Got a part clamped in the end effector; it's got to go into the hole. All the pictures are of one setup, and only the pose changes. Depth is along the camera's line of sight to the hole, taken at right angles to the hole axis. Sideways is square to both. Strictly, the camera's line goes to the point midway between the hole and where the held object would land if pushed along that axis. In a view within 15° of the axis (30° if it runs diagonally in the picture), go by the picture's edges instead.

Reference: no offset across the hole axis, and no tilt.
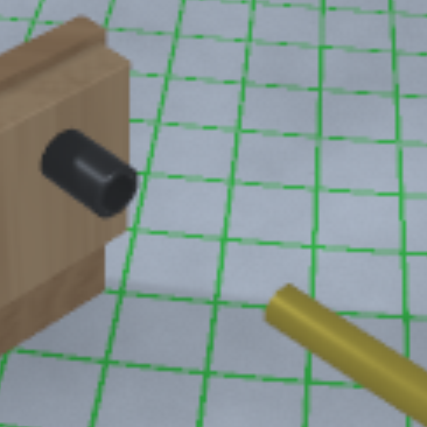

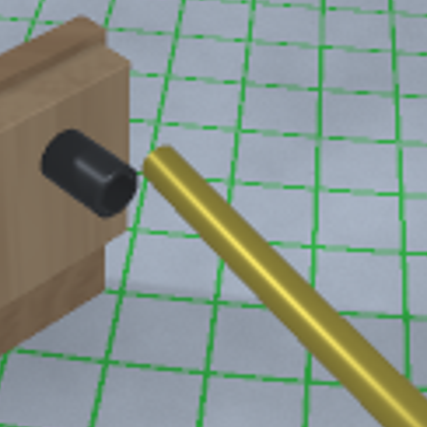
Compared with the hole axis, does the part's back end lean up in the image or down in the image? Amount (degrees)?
down, 10 degrees
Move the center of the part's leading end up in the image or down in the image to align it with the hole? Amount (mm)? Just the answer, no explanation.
down, 9.7 mm
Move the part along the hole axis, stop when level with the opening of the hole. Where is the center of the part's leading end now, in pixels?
[155, 160]
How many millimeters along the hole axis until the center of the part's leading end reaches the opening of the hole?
1.1 mm

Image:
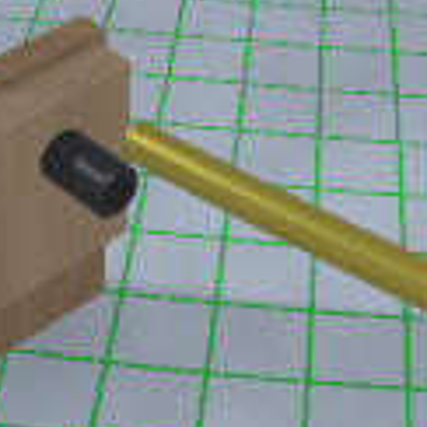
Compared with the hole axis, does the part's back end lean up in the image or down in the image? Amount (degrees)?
up, 5 degrees
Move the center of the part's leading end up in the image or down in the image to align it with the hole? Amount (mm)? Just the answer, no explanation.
down, 10.4 mm
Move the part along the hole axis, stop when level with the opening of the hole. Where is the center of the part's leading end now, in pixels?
[132, 138]
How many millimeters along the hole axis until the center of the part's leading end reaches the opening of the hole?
1.0 mm

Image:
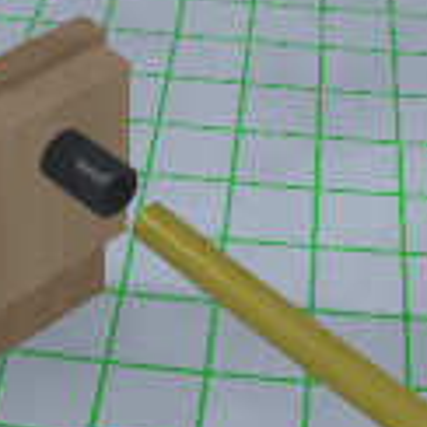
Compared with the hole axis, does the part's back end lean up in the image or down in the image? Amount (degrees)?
down, 3 degrees
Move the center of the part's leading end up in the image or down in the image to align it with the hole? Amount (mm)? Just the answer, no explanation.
up, 0.9 mm
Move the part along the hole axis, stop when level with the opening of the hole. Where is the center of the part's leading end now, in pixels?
[113, 195]
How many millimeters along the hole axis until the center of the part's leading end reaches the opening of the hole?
9.5 mm

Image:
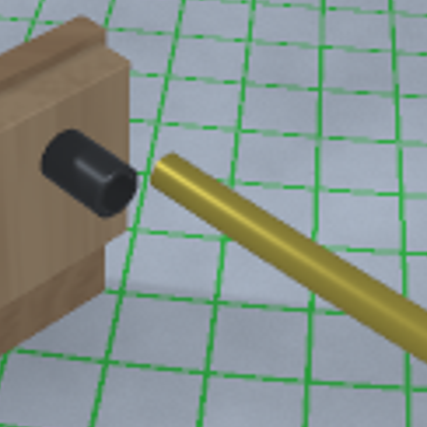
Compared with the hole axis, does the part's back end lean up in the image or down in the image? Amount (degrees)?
0 degrees
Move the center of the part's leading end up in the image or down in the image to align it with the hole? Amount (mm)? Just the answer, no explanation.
down, 9.1 mm
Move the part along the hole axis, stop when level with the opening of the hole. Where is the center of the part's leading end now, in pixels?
[163, 169]
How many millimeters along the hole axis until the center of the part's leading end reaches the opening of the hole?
0.4 mm

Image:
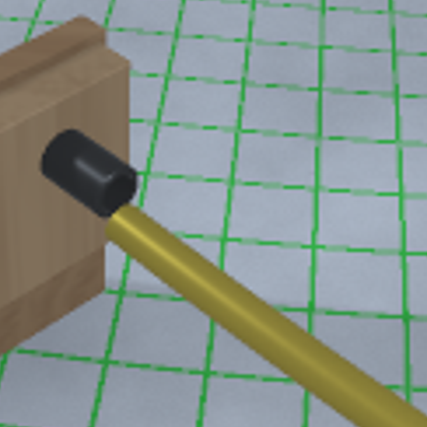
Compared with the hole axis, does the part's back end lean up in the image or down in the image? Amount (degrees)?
down, 2 degrees
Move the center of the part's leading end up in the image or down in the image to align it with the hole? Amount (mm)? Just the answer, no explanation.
up, 4.2 mm
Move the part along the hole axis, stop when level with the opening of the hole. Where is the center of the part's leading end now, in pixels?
[92, 201]
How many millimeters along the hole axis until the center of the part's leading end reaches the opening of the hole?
8.0 mm

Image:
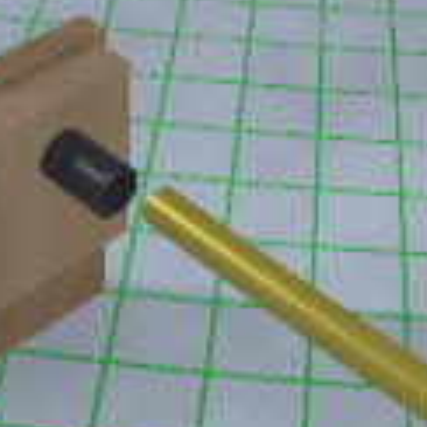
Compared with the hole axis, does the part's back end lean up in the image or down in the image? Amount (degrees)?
down, 2 degrees
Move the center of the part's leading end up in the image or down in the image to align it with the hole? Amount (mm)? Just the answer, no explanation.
down, 2.6 mm
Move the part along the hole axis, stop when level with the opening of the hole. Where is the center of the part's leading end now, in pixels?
[122, 179]
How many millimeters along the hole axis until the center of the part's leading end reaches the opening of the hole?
10.1 mm

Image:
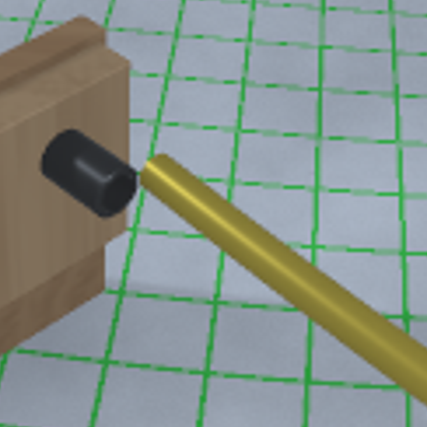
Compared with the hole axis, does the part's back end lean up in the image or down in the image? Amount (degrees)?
down, 4 degrees
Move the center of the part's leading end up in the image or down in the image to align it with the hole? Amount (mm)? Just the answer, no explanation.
down, 7.9 mm
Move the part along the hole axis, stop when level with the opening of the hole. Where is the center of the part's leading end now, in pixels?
[153, 169]
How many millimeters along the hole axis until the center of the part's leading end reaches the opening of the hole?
0.4 mm
